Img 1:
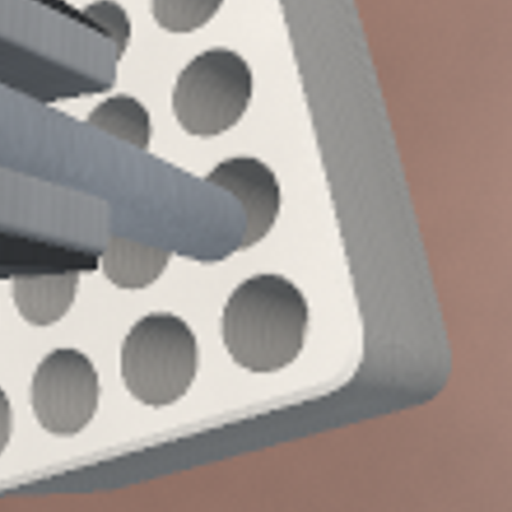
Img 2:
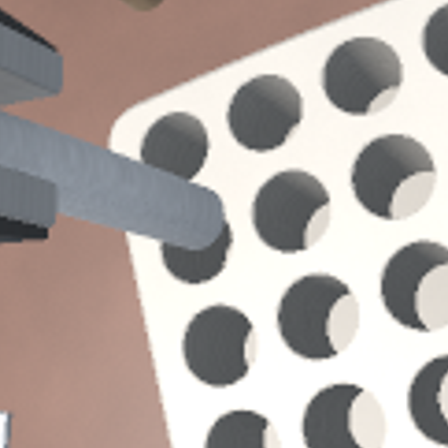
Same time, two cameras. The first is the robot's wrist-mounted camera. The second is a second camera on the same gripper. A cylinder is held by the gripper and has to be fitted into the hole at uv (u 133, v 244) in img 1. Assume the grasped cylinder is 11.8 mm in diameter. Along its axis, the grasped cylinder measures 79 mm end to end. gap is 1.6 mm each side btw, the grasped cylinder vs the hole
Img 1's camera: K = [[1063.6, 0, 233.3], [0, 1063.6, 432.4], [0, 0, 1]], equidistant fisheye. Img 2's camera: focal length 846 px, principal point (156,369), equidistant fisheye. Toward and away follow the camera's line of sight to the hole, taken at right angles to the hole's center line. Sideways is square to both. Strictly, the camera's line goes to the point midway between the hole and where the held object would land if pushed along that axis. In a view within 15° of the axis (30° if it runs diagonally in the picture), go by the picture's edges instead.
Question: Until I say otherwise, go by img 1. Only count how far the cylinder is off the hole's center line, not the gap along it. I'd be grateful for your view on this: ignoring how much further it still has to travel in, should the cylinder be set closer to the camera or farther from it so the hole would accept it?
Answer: farther
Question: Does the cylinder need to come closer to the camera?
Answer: No.
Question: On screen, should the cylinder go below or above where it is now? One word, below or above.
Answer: below
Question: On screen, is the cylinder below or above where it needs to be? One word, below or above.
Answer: above
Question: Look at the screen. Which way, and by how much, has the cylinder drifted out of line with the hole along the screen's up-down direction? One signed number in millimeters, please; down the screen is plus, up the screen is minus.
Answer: -6.6 mm
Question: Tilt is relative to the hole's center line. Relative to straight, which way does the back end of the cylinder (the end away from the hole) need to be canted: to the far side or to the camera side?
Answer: Far side
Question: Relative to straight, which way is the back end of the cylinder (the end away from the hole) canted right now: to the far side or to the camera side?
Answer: Camera side
